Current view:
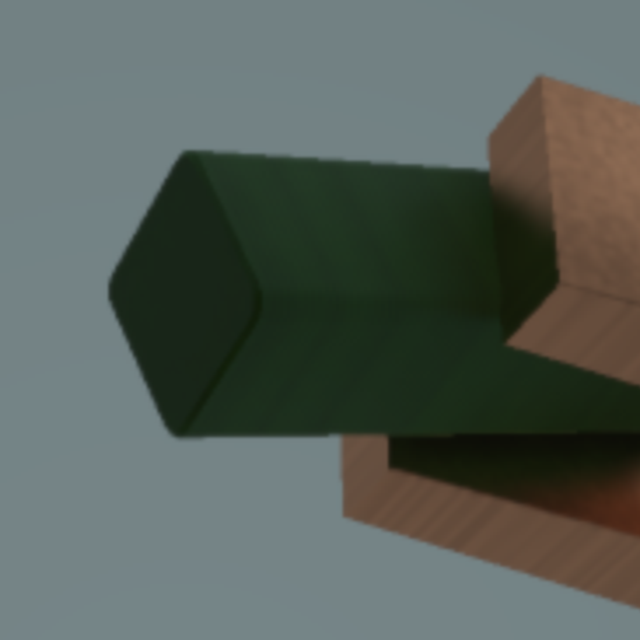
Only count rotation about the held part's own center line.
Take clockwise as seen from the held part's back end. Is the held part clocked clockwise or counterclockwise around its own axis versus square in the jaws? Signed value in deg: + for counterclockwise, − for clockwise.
-7
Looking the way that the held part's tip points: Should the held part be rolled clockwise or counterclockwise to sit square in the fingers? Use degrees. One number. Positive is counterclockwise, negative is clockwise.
7
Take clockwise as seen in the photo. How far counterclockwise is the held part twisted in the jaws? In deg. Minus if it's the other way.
7
